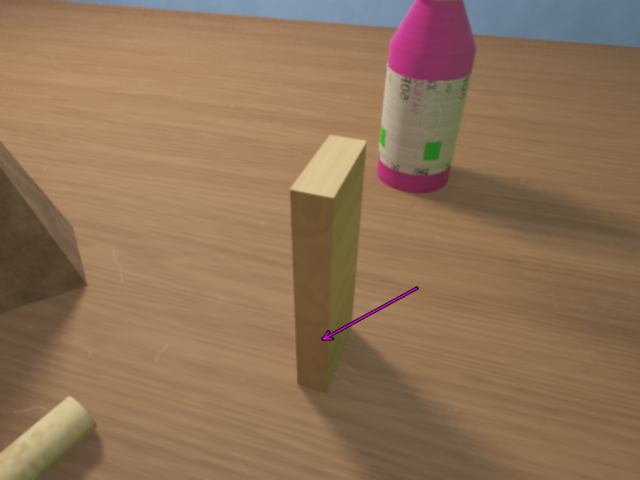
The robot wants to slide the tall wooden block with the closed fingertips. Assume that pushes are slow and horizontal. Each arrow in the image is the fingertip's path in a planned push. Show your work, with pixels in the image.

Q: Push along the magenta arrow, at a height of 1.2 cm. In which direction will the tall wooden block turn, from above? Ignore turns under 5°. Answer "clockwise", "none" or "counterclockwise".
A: Center of mass: [328, 275]
Path: [417, 288] to [323, 338]
The line of the push goes through the center of mass.
The fingertip meets that side 54° from head-on, so it slides along it, and the force ends up right of the center of mass.
That turns it counterclockwise.
Answer: counterclockwise
